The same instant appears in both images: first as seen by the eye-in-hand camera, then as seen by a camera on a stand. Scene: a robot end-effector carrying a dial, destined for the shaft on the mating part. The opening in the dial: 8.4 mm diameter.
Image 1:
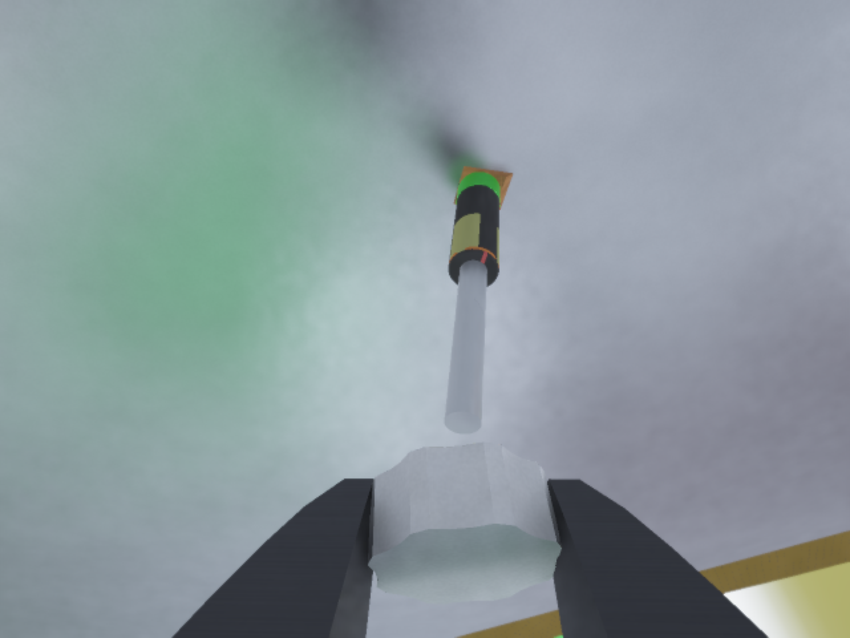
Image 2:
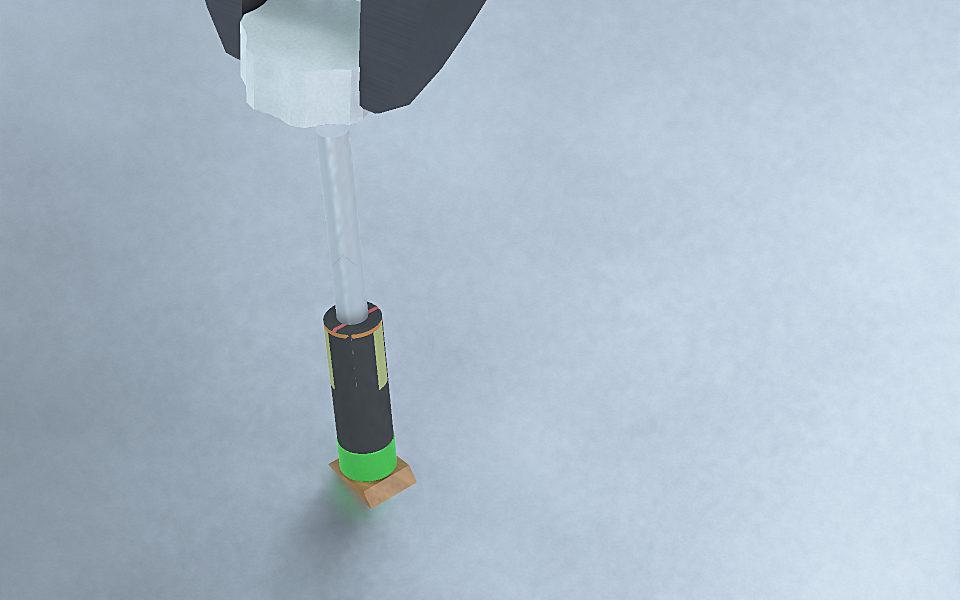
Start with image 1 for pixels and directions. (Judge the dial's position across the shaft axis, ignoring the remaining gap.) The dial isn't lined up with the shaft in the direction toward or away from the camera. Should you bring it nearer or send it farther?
Nearer
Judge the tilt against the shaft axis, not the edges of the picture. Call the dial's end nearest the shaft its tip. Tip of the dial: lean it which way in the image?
Right
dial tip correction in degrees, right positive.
8.8
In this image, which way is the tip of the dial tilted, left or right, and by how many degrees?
Left, 8.8 degrees
